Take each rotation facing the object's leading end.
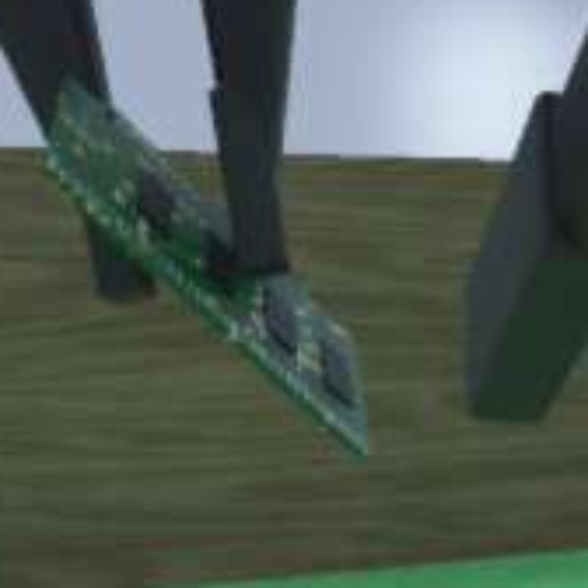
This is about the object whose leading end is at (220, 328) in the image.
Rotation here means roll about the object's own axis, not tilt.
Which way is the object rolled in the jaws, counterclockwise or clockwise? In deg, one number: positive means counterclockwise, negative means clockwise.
+32
